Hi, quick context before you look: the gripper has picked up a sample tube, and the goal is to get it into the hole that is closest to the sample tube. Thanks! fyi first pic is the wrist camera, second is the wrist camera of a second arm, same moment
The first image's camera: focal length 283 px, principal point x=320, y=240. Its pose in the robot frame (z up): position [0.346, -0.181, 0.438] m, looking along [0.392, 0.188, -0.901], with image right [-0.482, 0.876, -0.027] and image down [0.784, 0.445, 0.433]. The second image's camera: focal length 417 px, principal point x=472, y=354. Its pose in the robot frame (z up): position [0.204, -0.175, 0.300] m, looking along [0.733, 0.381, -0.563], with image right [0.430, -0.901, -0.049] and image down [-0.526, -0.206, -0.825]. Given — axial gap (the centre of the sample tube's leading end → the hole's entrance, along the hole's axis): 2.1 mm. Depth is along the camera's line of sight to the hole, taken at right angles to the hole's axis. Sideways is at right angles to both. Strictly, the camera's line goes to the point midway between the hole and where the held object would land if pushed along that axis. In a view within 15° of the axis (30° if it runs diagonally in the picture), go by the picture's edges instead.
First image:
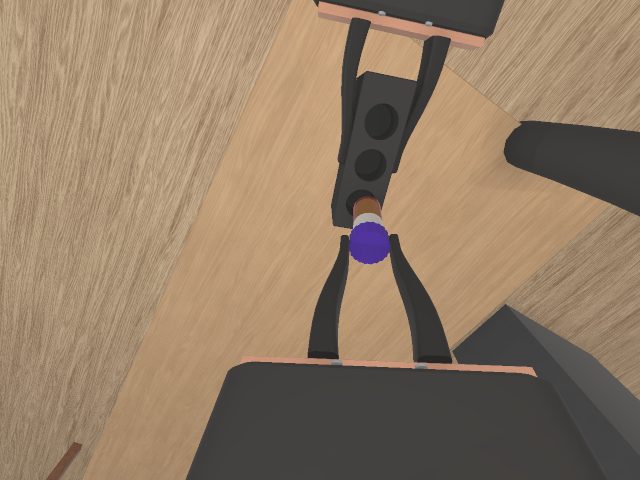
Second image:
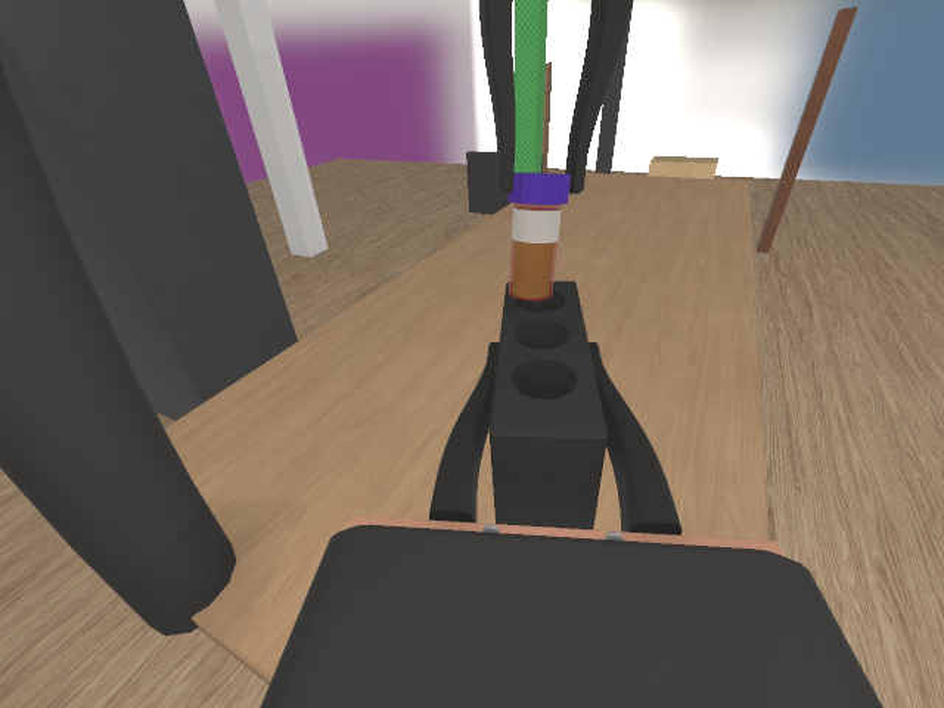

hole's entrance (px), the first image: x=361, y=204
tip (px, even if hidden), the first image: x=366, y=207
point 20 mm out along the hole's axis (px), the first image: x=364, y=211
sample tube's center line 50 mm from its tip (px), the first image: x=368, y=239
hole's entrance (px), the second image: x=540, y=300
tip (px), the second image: x=530, y=295
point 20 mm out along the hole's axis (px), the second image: x=541, y=265
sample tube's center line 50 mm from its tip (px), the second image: x=538, y=197
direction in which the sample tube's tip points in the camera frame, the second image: [-0.02, 0.91, 0.42]
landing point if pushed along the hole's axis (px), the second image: x=530, y=299
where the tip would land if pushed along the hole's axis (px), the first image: x=366, y=206

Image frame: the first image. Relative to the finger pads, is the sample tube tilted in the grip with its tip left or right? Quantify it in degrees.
0°

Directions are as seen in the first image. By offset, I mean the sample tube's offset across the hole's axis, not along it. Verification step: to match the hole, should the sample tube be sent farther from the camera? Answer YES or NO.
NO

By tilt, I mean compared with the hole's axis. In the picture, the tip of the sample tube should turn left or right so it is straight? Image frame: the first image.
left

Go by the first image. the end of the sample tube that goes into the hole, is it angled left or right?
right

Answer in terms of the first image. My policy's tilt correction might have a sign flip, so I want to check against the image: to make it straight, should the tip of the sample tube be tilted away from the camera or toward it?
The tip should be tilted away from the camera.

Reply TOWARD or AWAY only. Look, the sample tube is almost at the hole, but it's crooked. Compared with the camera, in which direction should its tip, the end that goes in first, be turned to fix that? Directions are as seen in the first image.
AWAY
